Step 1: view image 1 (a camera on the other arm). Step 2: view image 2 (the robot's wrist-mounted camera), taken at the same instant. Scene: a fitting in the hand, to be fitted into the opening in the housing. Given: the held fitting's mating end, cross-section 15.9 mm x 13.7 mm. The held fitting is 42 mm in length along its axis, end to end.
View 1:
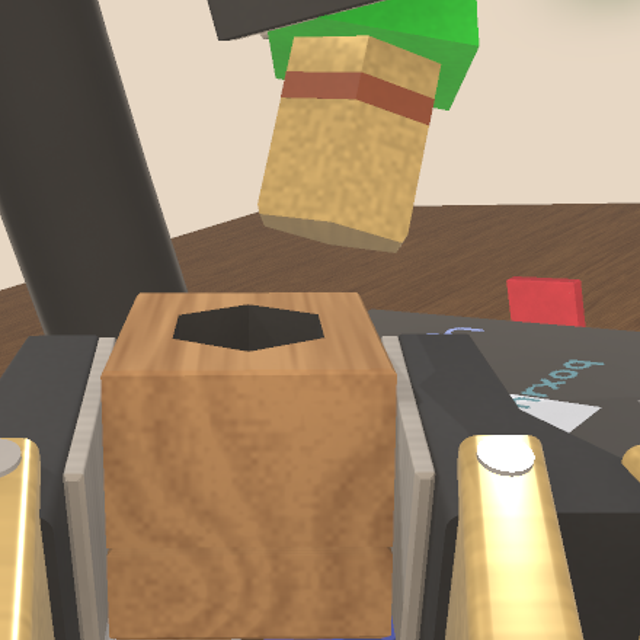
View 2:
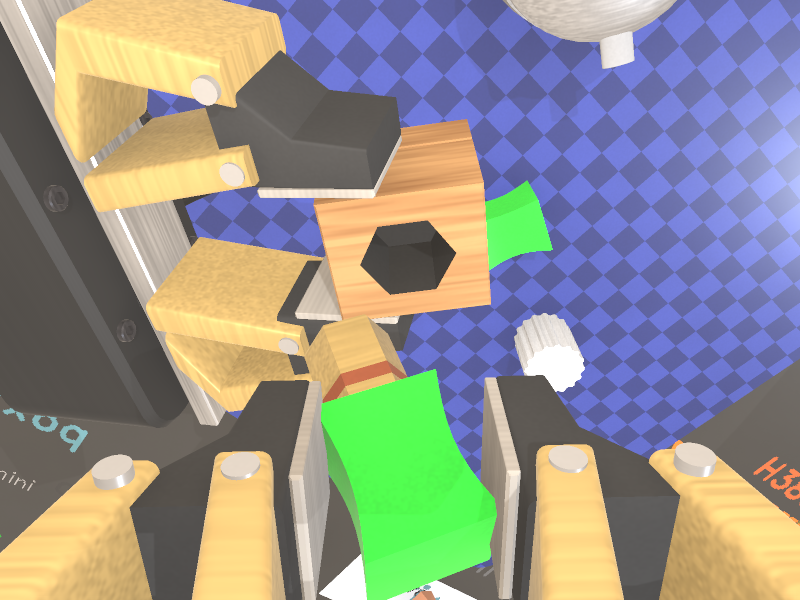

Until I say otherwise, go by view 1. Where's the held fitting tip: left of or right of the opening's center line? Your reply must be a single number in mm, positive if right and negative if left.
8.2
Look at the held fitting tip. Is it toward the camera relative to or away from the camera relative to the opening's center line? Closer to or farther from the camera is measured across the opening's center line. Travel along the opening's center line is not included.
Toward
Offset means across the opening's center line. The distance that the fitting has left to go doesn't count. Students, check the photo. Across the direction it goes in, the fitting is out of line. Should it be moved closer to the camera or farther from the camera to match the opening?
Farther
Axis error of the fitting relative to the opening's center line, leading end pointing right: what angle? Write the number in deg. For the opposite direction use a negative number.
-12
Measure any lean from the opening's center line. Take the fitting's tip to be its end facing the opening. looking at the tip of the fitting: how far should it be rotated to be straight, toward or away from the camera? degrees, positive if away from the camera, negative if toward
+18°
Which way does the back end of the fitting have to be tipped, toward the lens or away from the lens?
Toward the lens
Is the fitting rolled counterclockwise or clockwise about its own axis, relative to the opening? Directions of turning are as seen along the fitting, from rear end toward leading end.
Clockwise
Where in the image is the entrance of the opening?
(248, 325)
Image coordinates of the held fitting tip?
(330, 234)
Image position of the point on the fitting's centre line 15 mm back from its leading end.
(361, 82)
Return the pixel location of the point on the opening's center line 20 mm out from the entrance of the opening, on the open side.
(247, 143)
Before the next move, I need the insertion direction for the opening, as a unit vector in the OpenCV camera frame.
[0.00, 0.99, 0.17]
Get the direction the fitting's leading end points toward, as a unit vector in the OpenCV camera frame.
[-0.21, 0.97, -0.14]
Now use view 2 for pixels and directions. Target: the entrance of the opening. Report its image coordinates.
(408, 259)
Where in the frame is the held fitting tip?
(345, 342)
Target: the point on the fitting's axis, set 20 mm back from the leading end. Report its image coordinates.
(382, 433)
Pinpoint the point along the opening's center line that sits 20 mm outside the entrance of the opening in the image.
(412, 329)
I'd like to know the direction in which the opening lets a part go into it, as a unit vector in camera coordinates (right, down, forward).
[-0.03, -0.63, 0.78]
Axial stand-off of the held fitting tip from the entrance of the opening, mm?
12.6 mm
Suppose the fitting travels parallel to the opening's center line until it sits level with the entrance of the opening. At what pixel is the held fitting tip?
(347, 298)
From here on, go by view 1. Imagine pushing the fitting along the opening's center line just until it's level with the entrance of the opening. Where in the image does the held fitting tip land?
(328, 363)
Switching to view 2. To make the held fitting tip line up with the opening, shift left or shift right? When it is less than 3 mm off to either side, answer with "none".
Right
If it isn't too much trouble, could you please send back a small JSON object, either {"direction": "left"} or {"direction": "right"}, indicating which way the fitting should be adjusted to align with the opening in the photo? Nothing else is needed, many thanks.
{"direction": "right"}
